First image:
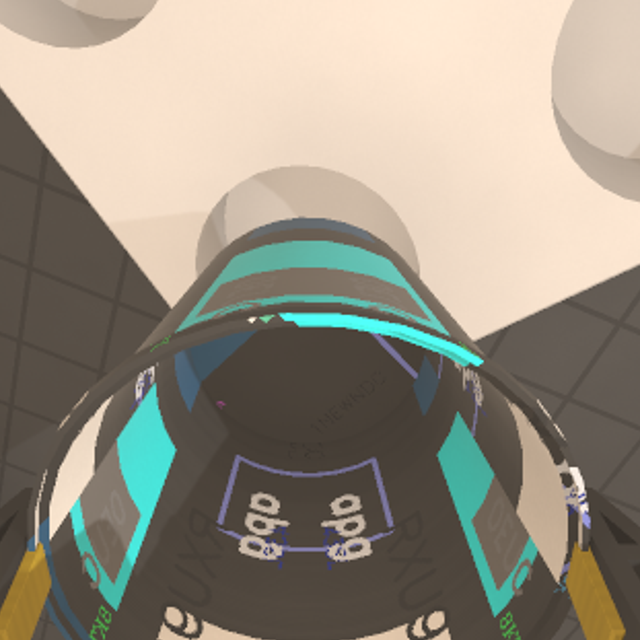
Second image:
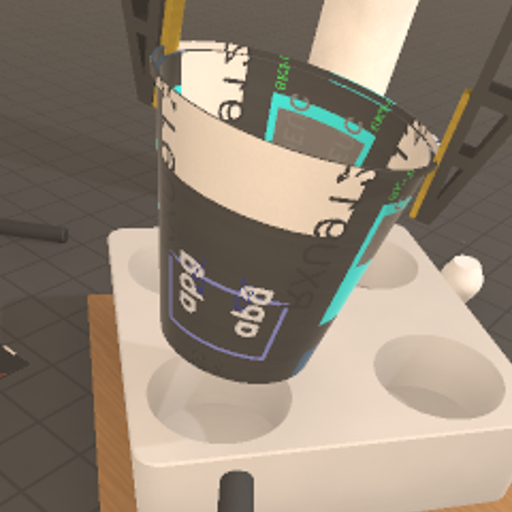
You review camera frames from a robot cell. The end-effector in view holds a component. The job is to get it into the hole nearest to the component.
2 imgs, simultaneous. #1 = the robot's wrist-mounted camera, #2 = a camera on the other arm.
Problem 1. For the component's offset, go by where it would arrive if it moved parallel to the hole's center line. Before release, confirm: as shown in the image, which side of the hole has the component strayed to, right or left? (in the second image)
Right
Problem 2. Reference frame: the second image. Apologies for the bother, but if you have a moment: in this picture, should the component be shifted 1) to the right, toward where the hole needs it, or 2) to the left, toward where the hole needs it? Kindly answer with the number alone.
2
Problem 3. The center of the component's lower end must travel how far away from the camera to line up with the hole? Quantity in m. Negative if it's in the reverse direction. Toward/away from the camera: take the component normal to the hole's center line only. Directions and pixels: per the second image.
0.0016
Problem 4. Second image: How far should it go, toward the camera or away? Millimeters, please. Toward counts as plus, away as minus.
-1.6 mm
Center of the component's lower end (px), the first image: [308, 340]
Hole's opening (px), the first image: [306, 281]
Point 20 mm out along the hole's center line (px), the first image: [292, 319]
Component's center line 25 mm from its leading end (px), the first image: [308, 395]
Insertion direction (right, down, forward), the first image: [0.16, -0.63, 0.76]
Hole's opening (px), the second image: [220, 392]
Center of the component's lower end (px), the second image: [237, 332]
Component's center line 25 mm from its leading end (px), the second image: [254, 271]
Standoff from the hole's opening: 0.0296 m
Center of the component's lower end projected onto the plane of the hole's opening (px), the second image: [233, 395]
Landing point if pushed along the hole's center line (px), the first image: [327, 281]
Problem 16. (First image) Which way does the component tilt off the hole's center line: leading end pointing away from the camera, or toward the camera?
Away
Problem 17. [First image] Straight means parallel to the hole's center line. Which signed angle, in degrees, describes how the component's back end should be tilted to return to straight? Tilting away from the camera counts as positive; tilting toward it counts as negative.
+7°
